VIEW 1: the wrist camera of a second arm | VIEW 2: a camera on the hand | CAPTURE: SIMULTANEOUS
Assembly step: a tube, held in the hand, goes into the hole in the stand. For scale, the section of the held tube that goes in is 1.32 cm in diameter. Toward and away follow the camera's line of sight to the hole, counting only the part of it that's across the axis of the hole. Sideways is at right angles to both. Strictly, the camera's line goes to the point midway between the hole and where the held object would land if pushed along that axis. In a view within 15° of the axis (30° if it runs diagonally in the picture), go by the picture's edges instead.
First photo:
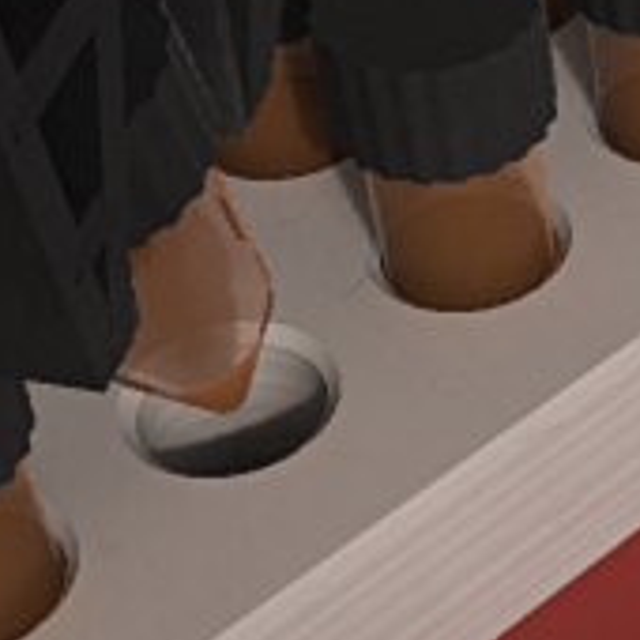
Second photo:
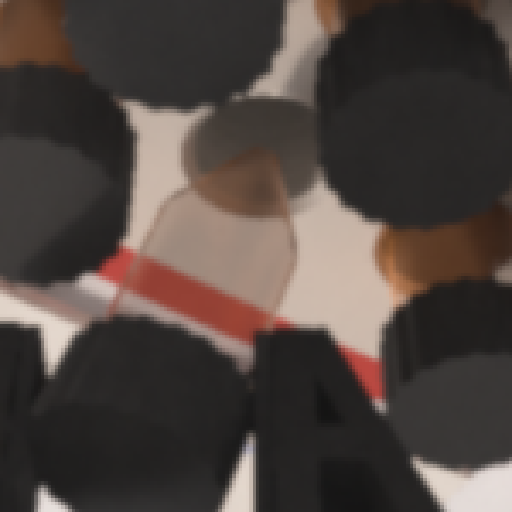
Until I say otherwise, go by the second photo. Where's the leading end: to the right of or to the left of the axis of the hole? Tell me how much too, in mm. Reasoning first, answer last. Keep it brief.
Leading end at (261, 160), hole at (264, 157)
Gap along the axis ≈ 0.6 mm
Pushed straight in, it lands at (261, 156)
Its miss has a component of 2.1 px to the left
Scale that way ≈ 10.52 px/mm
Offset = 2.1 / 10.52 = 0.2 mm
Final answer: 0.2 mm left
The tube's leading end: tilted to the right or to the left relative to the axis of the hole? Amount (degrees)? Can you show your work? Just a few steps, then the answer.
Leading end at (261, 160)
30 mm back along its center line: (162, 382)
If it were straight, that would be at (262, 392)
The difference has a component of 100.6 px to the left
At about 12.46 px/mm, that's 100.6 / 12.46 = 8.1 mm
Its rear end leans asin(8.1 / 30) = 16° that way, so its leading end points to the right
Final answer: 16° right
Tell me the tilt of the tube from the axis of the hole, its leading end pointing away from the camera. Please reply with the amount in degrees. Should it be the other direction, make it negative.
0
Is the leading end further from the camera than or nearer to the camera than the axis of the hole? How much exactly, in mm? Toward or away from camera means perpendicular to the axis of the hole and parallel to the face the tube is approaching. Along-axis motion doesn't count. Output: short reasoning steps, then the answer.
The second photo: leading end at (261, 160), hole at (264, 157)
The first photo: leading end at (225, 393), hole at (229, 397)
Let g be the gap along the axis, d the offset away from the second photo's camera, and s the offset to the right in the second photo
s ≈ -0.2 mm
In the second photo it looks 0.3 mm out along the axis: 0.64 g + 0.77 d = 0.3
In the first photo it looks 0.4 mm out along the axis: 0.73 g - 0.35 d + 0.59 s = 0.4
Solving: g = 0.6 mm, d = -0.1 mm
Final answer: 0.1 mm nearer
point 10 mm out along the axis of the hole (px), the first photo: (200, 296)
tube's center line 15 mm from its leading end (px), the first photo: (162, 284)
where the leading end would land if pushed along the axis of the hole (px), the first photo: (226, 399)
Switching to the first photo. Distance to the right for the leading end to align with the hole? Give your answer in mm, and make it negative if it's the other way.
0.2
